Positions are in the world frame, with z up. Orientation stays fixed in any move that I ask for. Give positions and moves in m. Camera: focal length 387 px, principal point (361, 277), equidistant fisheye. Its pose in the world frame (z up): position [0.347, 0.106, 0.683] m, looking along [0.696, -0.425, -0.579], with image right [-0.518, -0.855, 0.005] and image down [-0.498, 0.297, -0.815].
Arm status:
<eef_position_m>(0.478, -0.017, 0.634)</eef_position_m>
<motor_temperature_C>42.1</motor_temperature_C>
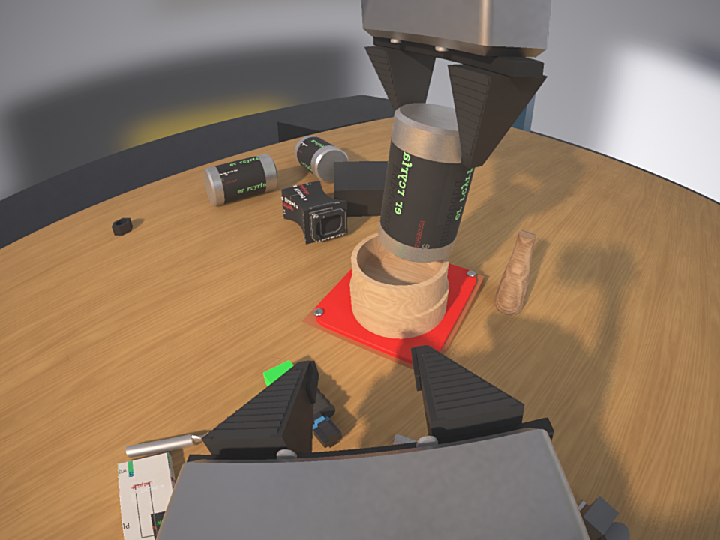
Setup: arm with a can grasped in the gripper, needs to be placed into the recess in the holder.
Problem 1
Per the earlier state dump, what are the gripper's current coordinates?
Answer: (0.478, -0.017, 0.634)
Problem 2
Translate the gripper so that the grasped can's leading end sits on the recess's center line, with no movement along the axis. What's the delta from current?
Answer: (0.006, 0.006, 0.000)
